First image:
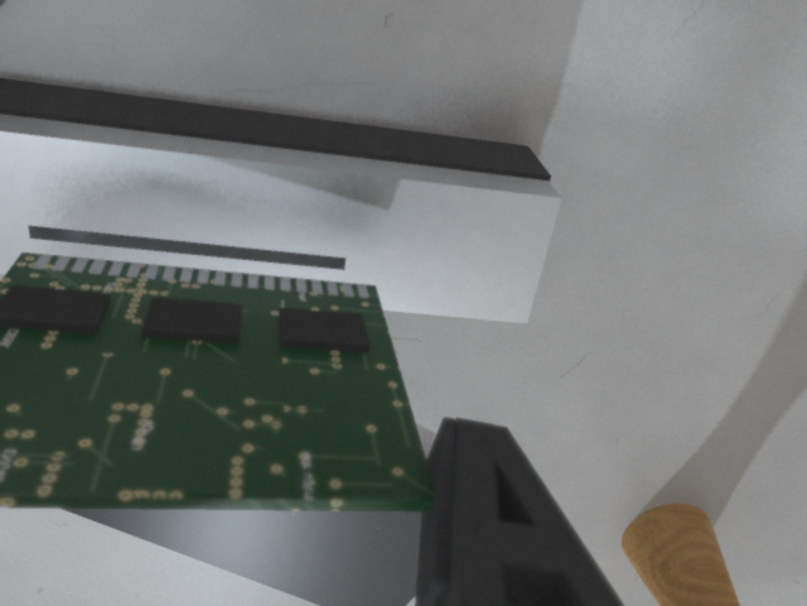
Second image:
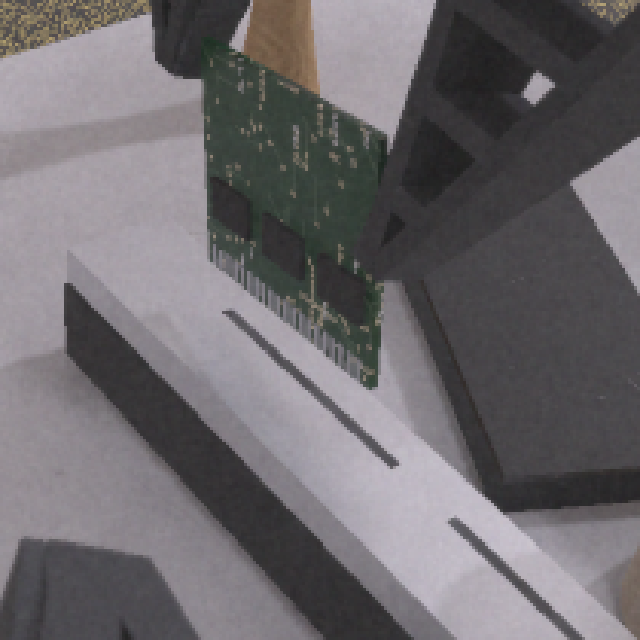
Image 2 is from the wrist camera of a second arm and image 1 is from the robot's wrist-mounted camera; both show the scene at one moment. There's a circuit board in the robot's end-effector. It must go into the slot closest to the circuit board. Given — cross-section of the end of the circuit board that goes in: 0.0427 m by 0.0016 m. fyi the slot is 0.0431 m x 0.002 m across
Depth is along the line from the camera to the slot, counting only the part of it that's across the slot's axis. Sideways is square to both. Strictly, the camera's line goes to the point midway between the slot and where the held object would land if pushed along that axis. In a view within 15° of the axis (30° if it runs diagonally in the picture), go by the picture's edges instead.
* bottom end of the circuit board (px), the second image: (287, 320)
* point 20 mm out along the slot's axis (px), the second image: (320, 277)
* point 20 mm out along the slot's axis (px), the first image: (154, 323)
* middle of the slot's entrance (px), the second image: (306, 383)

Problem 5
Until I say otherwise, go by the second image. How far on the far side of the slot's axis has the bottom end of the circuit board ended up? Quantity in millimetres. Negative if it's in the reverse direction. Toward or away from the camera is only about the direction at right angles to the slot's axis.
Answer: +2.2

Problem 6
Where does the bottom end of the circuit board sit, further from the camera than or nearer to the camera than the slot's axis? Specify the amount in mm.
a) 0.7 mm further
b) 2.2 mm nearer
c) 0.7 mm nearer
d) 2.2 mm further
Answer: d
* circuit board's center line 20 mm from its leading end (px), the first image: (194, 365)
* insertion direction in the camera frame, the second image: [0.04, 0.79, 0.61]
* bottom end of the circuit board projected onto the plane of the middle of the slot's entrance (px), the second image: (282, 371)
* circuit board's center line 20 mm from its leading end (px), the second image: (287, 201)

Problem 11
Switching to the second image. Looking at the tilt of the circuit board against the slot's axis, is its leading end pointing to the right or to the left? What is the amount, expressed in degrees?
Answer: 5 degrees right

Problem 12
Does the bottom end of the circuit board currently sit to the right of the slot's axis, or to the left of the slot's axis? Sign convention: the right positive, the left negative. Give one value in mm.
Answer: -4.0

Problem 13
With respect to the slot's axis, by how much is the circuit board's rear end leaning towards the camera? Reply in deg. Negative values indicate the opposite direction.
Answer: -4
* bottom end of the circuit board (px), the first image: (209, 274)
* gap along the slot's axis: 10.1 mm
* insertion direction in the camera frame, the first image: [-0.06, -0.50, 0.87]
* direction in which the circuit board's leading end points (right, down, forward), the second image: [0.10, 0.84, 0.54]
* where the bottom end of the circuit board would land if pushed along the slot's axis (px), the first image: (223, 241)

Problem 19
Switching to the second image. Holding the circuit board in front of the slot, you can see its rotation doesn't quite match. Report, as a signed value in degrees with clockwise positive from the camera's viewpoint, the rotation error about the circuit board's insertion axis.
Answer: +3 degrees

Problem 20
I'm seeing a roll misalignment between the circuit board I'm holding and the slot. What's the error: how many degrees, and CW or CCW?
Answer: 3° CW
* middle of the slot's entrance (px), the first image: (191, 248)
